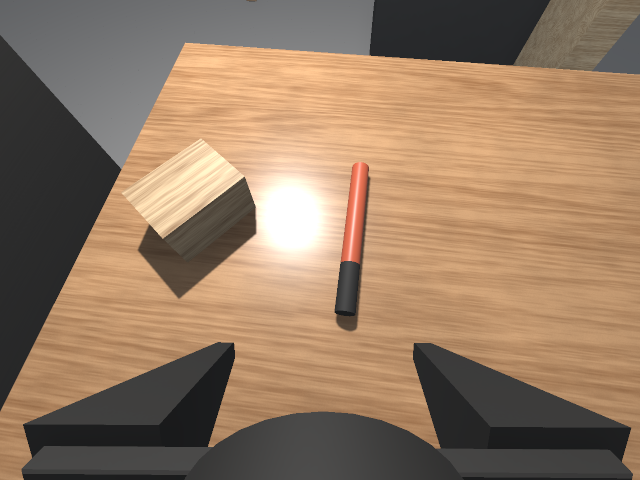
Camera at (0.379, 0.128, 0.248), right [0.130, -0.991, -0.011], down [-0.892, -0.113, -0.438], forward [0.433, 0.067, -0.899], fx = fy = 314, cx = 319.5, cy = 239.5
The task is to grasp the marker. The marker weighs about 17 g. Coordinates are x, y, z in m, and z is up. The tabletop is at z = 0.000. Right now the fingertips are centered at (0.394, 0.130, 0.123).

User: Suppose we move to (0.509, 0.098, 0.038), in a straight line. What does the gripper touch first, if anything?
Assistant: Nothing

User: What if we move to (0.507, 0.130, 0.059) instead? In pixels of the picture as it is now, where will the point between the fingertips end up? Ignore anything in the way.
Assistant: (343, 196)

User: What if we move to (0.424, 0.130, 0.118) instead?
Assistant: (332, 278)
